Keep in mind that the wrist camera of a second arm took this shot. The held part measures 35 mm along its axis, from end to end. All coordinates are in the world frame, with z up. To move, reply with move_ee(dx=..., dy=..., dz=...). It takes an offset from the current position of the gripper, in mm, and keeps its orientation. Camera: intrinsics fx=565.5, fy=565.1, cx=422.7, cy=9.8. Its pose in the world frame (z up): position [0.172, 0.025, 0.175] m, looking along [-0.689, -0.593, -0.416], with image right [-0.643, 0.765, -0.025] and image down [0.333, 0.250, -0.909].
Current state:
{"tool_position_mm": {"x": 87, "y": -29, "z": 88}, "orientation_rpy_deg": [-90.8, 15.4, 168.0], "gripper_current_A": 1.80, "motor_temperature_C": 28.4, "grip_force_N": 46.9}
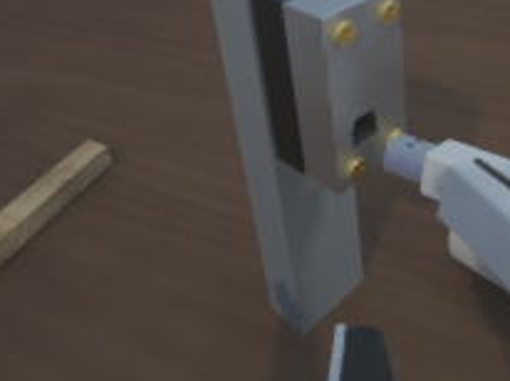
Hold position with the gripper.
move_ee(dx=0, dy=0, dz=0)
